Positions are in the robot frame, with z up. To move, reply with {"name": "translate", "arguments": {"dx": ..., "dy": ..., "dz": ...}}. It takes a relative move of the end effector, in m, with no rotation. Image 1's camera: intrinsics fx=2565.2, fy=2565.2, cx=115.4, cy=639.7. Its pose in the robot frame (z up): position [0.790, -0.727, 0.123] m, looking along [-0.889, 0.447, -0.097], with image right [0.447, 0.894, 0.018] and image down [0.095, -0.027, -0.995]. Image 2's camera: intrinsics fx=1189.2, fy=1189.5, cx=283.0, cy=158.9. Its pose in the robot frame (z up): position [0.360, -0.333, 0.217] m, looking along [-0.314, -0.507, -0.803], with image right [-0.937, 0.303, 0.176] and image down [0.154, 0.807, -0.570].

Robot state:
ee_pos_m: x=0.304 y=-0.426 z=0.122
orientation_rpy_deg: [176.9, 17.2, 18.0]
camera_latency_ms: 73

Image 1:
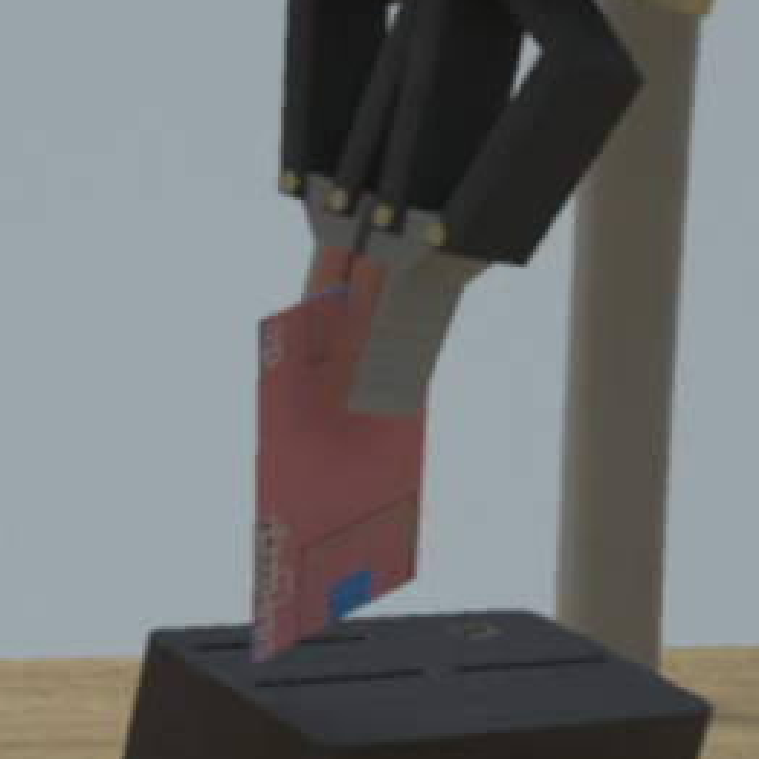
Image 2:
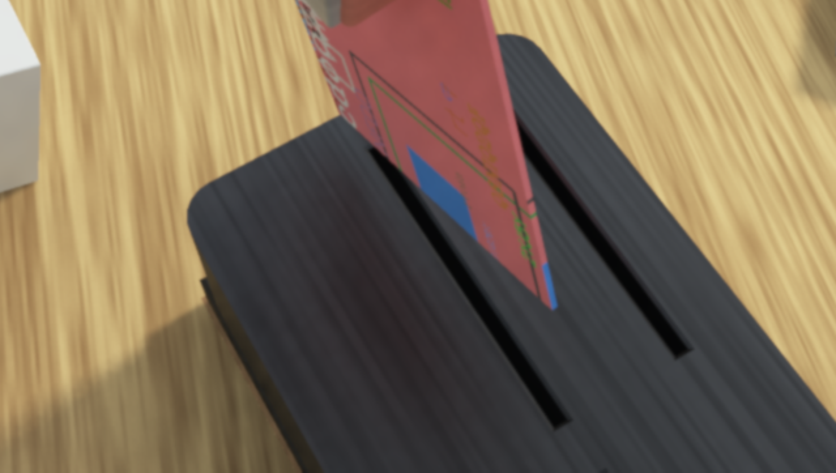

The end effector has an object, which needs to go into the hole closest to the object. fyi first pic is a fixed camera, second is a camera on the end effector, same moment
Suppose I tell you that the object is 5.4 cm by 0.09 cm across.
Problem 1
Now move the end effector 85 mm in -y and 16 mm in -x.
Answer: {"name": "translate", "arguments": {"dx": -0.016, "dy": -0.085, "dz": 0.000}}
